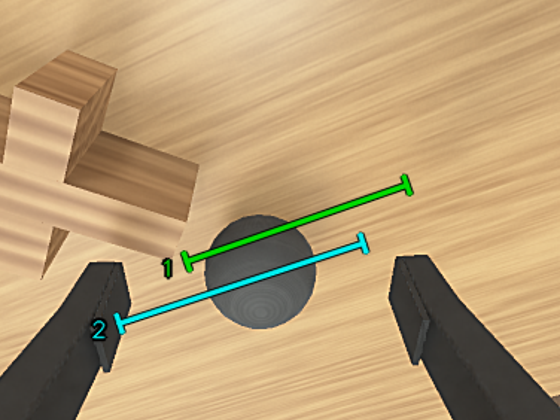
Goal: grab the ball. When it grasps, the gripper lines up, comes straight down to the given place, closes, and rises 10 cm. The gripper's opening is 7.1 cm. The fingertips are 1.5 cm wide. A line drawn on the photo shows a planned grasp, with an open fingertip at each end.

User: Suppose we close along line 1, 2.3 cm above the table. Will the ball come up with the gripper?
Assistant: No
